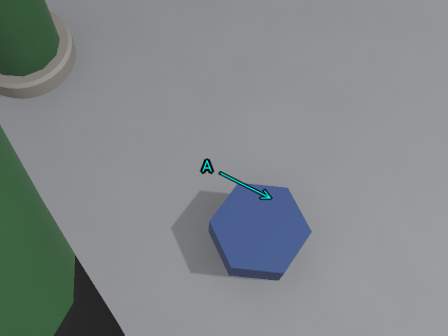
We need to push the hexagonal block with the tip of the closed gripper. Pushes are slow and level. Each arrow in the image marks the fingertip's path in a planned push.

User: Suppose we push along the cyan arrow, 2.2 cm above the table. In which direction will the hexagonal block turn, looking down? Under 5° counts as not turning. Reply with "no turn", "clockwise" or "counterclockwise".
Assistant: clockwise
